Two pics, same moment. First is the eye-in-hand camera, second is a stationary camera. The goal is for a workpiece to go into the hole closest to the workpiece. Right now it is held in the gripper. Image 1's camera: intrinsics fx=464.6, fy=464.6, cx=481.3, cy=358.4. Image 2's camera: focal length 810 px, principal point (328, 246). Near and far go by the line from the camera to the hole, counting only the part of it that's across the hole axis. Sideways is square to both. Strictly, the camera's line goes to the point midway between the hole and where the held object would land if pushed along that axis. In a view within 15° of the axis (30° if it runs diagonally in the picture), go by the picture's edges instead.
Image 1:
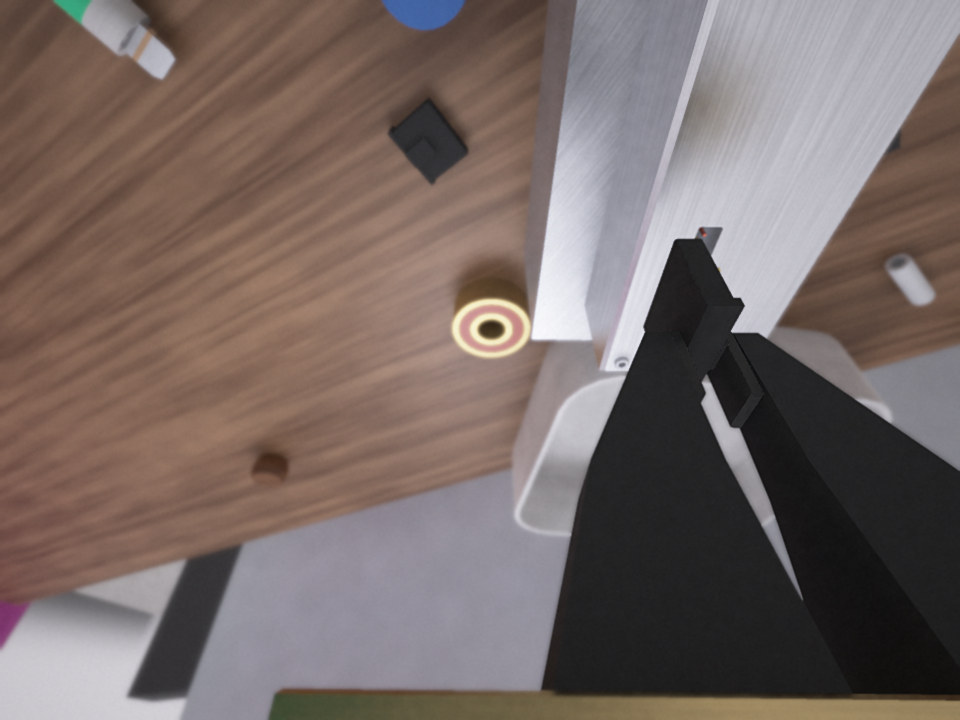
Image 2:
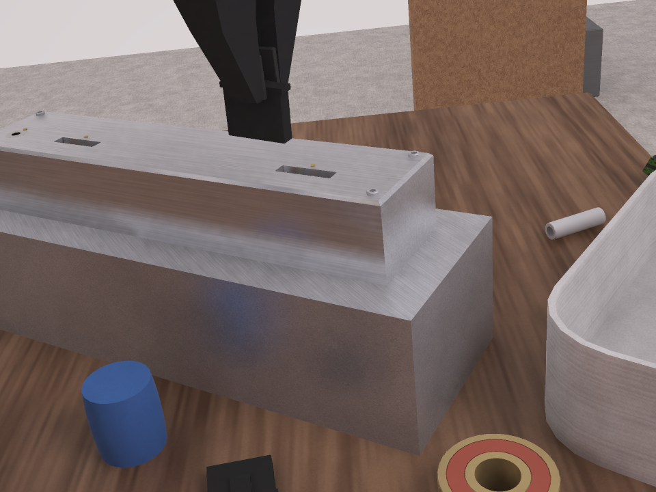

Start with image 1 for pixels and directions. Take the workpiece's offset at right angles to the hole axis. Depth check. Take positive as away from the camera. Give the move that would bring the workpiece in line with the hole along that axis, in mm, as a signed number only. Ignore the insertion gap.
+14.9
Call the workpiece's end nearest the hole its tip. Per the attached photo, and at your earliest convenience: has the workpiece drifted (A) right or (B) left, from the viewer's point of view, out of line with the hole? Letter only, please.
B
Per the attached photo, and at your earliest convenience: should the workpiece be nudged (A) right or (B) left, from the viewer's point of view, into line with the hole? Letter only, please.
A
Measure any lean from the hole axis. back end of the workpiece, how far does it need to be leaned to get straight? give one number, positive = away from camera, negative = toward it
-2°
